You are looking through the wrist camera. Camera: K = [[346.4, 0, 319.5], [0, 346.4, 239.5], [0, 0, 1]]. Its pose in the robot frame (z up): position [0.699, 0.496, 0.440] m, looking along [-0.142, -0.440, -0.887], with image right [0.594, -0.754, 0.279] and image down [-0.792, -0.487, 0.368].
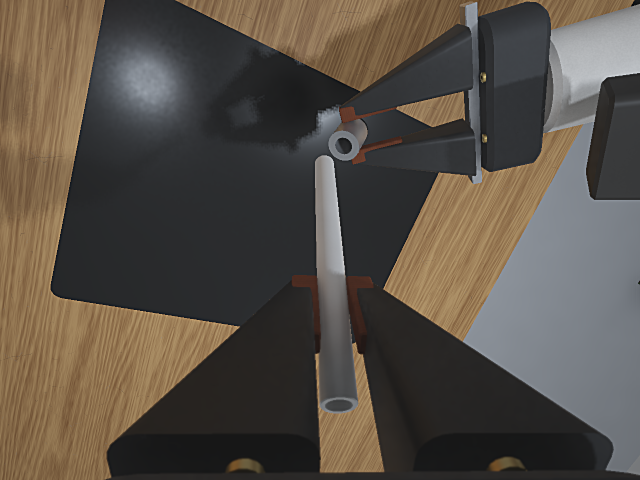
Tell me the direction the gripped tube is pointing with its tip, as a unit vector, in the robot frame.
[0.40, 0.01, -0.92]

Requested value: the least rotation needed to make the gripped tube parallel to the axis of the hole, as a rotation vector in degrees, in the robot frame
[-14, -13, -6]

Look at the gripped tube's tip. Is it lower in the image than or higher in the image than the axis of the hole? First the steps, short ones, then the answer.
Tip at (324, 164), hole at (343, 146)
Gap along the axis ≈ 29.3 mm
Pushed straight in, it lands at (339, 141)
Its miss has a component of 4.1 px toward the top of the picture
Scale that way ≈ 1.57 px/mm
Offset = 4.1 / 1.57 = 2.6 mm
Final answer: higher

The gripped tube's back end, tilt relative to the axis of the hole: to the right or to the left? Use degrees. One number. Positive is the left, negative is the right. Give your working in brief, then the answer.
Tip at (324, 164)
50 mm back along its center line: (327, 221)
If it were straight, that would be at (288, 217)
The difference has a component of 38.0 px to the right
At about 2.23 px/mm, that's 38.0 / 2.23 = 17.0 mm
Its back end leans asin(17.0 / 50) = 20° that way, so its tip points to the left
Final answer: -20

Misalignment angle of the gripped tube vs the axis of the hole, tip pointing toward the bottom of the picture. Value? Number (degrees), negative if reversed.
0

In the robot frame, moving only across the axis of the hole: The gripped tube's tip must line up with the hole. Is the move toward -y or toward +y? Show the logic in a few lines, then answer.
Move to the right ≈ 2.5 mm, along [0.43, -0.71, 0.56]
Move toward the bottom of the picture ≈ 2.6 mm, along [-0.69, -0.66, -0.30]
y: 2.5 × -0.71 + 2.6 × -0.66 = -3.5 mm
Final answer: -y

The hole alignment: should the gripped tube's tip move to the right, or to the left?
right

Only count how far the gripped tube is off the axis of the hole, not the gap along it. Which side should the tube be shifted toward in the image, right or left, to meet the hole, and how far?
Right, 2.5 mm

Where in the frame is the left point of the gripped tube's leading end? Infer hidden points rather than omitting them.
(314, 164)

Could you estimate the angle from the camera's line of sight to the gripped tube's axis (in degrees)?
29°

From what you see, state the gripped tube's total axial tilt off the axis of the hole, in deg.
20°
